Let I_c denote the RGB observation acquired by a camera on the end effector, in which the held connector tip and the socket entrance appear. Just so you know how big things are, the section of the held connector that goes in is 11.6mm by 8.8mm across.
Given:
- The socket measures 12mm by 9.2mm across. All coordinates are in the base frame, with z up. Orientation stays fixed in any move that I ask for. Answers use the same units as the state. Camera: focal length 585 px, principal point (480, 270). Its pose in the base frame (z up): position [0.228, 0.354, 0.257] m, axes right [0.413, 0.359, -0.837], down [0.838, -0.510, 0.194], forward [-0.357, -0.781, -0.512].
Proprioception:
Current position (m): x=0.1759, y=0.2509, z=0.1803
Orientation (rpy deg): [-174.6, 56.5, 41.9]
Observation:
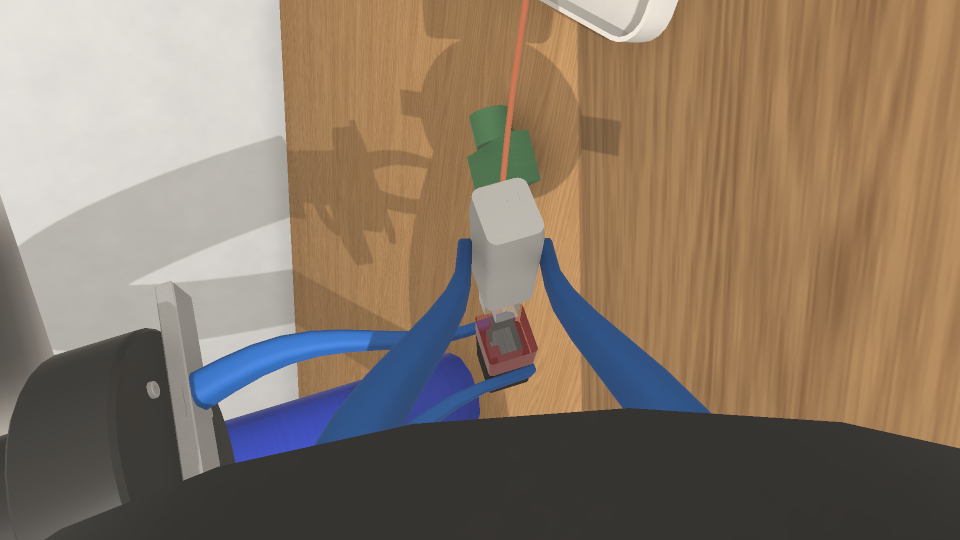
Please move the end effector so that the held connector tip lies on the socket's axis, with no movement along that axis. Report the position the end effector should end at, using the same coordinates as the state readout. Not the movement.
x=0.1809, y=0.2509, z=0.1802
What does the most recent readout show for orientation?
[-174.6, 56.5, 41.9]
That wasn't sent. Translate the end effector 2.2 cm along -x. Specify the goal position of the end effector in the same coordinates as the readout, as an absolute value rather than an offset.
x=0.1539, y=0.2509, z=0.1803
